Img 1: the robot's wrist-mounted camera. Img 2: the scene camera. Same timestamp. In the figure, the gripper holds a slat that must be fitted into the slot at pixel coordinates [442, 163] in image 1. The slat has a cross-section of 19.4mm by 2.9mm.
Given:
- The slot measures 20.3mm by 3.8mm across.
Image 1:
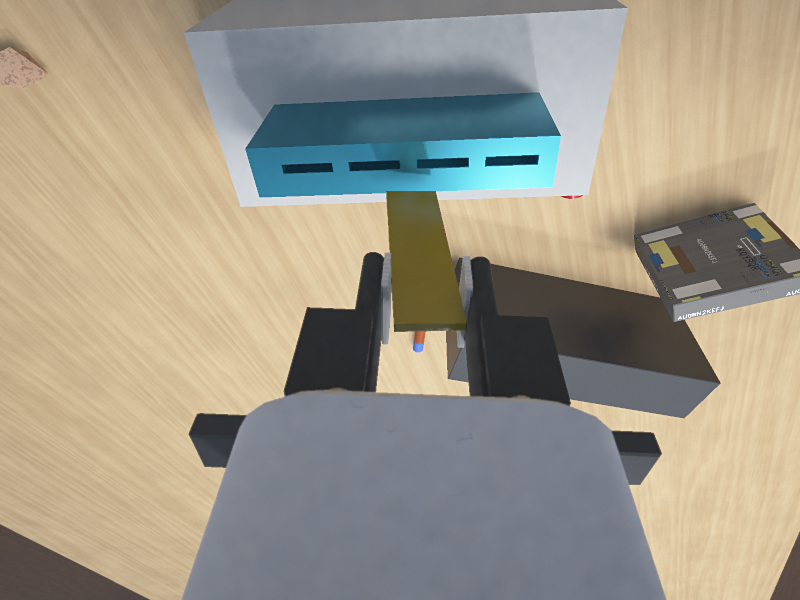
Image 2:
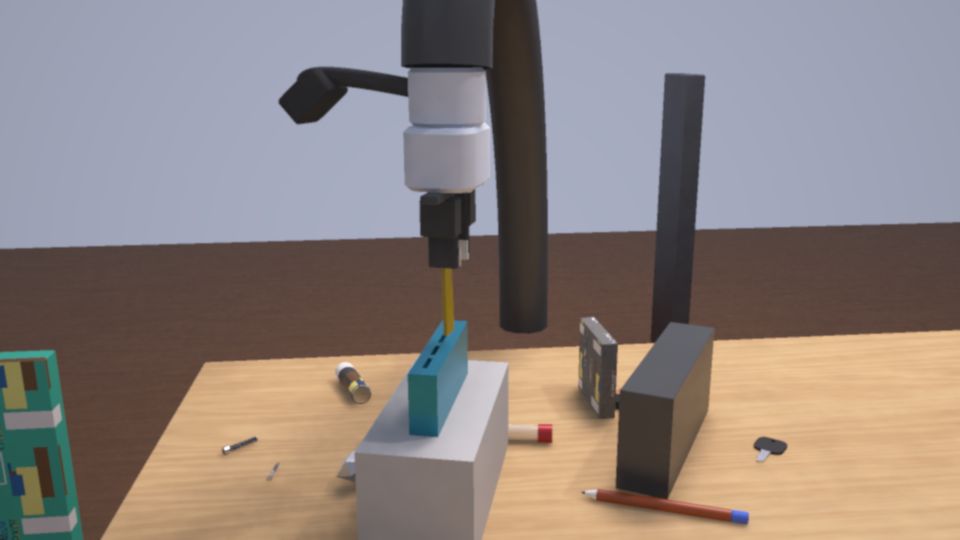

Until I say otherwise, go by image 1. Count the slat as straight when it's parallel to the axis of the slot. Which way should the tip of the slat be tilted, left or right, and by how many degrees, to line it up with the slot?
Right, 5 degrees

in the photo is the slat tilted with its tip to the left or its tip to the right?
left

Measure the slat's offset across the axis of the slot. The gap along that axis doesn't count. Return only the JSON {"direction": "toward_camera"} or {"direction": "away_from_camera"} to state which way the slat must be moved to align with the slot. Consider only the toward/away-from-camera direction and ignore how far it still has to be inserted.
{"direction": "toward_camera"}

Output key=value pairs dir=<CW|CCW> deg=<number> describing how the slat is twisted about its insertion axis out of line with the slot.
dir=CW deg=5

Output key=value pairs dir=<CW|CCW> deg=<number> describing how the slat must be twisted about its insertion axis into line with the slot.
dir=CCW deg=5

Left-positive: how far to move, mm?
-12.4 mm

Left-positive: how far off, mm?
12.4 mm

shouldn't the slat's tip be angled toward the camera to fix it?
yes

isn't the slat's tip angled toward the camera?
no

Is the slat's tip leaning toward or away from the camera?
It's leaning away from the camera.
